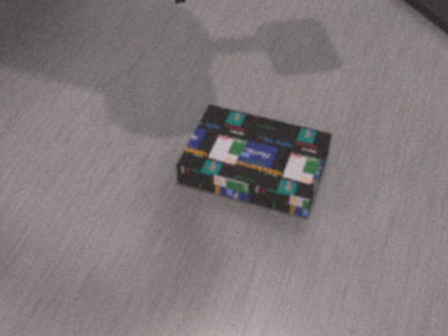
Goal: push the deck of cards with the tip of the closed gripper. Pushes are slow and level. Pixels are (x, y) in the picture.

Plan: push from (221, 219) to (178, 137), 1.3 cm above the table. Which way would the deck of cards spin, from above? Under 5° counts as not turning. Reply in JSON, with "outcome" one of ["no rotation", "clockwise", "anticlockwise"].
{"outcome": "clockwise"}
